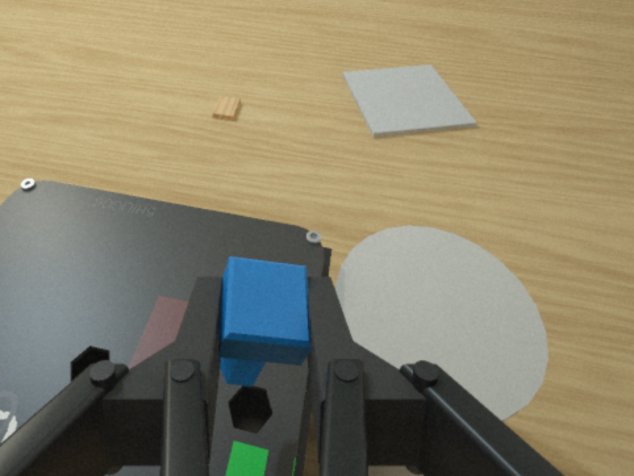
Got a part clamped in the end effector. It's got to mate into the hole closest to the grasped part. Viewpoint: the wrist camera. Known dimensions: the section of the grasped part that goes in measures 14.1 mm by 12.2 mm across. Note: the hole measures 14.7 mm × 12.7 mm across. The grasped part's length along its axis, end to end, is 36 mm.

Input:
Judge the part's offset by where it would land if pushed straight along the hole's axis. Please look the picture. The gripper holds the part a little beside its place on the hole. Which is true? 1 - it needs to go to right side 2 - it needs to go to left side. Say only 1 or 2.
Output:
1

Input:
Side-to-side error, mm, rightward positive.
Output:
-2.2 mm

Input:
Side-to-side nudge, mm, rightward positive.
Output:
2.2 mm

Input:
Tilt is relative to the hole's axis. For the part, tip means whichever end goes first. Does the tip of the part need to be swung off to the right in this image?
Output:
Yes.

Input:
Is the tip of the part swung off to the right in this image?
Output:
No.

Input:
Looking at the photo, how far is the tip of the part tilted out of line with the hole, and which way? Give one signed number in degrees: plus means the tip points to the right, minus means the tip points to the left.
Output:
-12.4°

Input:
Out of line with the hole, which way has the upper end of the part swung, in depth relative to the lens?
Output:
Toward the lens

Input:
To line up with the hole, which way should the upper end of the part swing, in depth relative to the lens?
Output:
Away from the lens

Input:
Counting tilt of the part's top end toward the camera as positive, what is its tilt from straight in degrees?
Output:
3.9°

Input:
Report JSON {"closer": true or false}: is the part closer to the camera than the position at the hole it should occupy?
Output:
{"closer": false}

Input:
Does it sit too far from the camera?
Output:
Yes.

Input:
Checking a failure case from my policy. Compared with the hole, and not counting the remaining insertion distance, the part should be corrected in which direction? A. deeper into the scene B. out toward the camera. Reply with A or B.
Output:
B

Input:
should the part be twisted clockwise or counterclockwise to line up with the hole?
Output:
clockwise
